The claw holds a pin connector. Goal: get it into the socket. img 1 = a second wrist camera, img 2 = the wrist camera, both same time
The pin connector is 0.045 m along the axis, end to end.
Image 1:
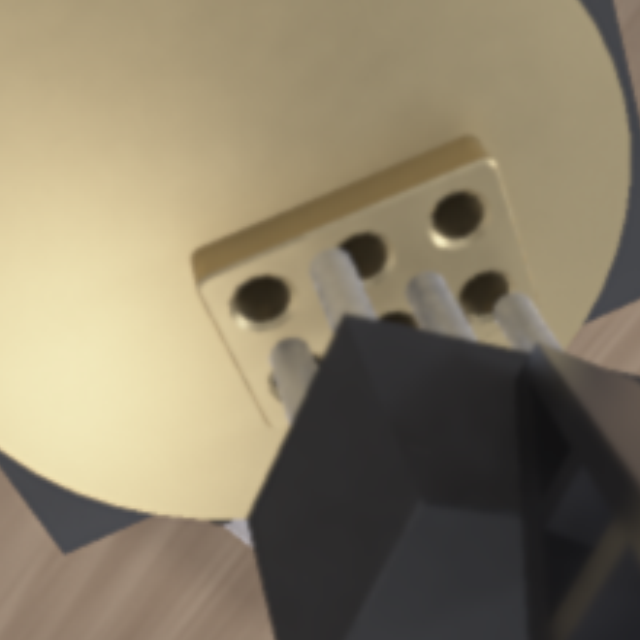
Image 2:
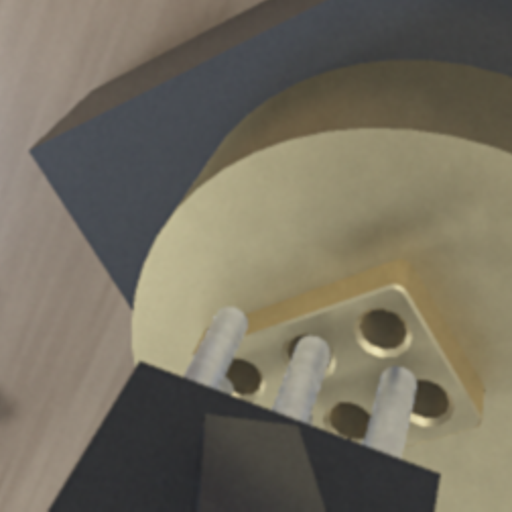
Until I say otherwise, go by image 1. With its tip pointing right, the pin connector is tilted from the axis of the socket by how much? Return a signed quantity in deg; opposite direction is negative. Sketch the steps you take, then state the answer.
Tip at (403, 331)
30 mm back along its center line: (490, 512)
If it were straight, that would be at (487, 510)
The difference has a component of 2.5 px right
At about 10.54 px/mm, that's 2.5 / 10.54 = 0.2 mm
Its tail end leans asin(0.2 / 30) = 0° that way
=> 0
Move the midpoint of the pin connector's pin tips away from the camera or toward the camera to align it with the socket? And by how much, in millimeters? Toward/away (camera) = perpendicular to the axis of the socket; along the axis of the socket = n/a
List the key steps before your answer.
Image 1: tip at (403, 331), socket at (379, 300)
Image 2: tip at (305, 384), socket at (329, 391)
Let g be the gap along the axis, d the offset away from image 1's camera, and s the offset to the right in image 1
s ≈ 1.1 mm
In image 1 it looks 4.5 mm out along the axis: 0.6 g + 0.8 d - 0.01 s = 4.5
In image 2 it looks 0.3 mm out along the axis: 0.66 g - 0.53 d + 0.54 s = 0.3
Solving: g = 2.5 mm, d = 3.7 mm
=> Toward, 3.7 mm
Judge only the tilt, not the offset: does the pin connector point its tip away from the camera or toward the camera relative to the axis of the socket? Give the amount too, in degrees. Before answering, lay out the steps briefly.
Tip at (403, 331)
30 mm back along its center line: (490, 512)
If it were straight, that would be at (487, 510)
The difference has a component of 2.9 px away from the camera
At about 7.24 px/mm, that's 2.9 / 7.24 = 0.4 mm
Its tail end leans asin(0.4 / 30) = 1° that way, so its tip points toward the camera
=> Toward, 1 deg
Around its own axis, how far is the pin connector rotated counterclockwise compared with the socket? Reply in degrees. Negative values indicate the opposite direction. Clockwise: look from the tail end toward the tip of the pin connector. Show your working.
Across its tip, its midline runs from (377, 383) to (430, 277)
Matched to the socket, that would run from (422, 377) to (383, 282)
So it's rolled about 42° clockwise
=> -42
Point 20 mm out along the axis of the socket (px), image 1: (427, 407)
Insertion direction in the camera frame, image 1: [-0.30, -0.48, 0.83]
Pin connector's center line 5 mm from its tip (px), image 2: (296, 408)
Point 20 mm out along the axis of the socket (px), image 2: (296, 498)
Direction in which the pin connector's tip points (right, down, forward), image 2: [0.31, -0.32, 0.89]
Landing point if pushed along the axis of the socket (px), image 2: (309, 372)
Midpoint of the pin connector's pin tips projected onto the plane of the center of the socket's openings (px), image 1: (398, 319)
